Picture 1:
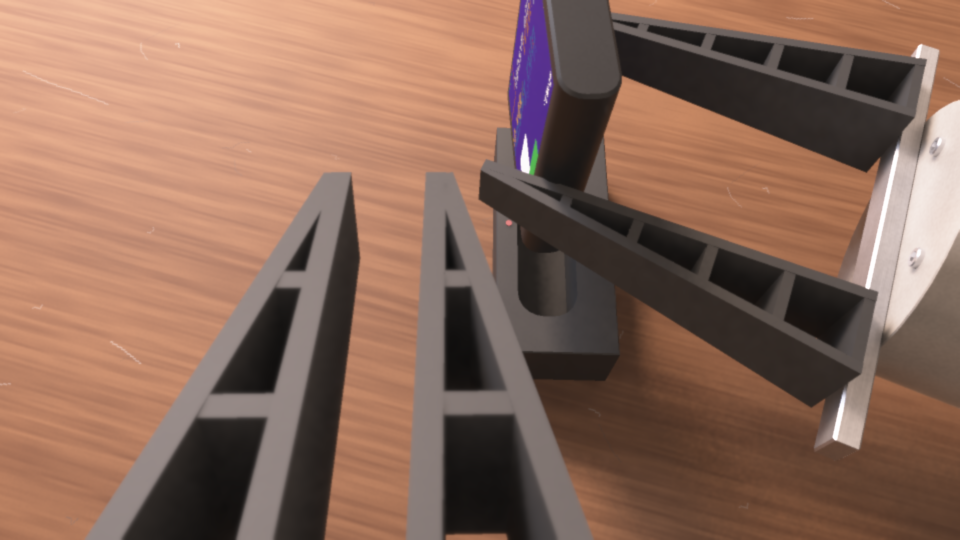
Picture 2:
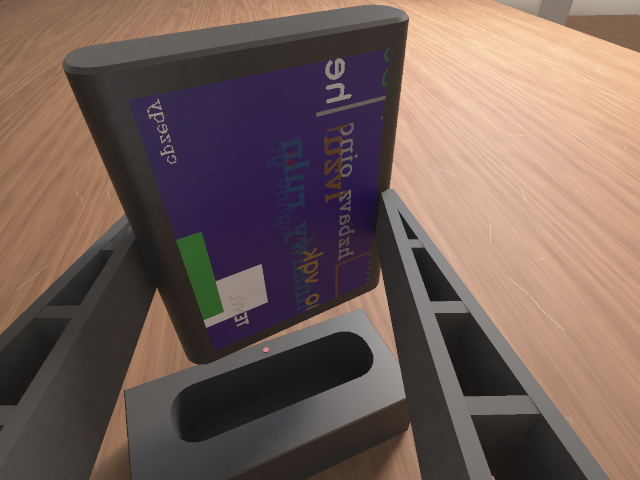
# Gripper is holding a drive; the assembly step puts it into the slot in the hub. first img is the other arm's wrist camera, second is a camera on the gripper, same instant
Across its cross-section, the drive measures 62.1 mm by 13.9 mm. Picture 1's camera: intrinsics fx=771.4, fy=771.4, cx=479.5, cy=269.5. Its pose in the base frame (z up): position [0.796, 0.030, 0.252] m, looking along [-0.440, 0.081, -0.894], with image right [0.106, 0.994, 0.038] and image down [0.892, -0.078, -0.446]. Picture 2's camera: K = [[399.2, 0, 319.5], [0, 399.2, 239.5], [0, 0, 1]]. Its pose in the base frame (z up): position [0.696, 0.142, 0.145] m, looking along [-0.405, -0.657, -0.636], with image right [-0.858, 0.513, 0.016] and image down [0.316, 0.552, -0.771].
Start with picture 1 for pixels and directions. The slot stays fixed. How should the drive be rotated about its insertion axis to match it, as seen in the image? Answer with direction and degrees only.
clockwise 5 degrees

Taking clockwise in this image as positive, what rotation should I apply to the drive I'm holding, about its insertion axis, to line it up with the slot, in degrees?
+5°

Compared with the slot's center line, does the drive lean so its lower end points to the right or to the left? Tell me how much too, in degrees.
1° left

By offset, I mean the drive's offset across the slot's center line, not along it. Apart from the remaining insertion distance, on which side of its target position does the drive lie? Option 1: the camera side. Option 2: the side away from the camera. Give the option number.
2

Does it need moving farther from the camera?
No.

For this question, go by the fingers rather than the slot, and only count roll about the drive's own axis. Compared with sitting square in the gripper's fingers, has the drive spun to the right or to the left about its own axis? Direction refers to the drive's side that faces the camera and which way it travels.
right

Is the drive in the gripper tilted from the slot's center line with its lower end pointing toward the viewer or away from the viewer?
away
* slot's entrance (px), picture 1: [545, 224]
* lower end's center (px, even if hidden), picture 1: [535, 164]
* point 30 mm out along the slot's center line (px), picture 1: [556, 175]
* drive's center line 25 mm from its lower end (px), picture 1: [546, 117]
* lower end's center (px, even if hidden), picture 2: [288, 308]
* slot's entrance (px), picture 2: [278, 380]
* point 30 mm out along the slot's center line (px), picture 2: [272, 321]
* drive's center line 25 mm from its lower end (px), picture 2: [281, 247]
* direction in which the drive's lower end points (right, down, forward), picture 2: [0.02, 0.75, 0.66]
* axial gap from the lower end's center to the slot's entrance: 26.0 mm
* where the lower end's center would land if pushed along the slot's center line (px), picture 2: [290, 359]
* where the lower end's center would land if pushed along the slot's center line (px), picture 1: [528, 207]
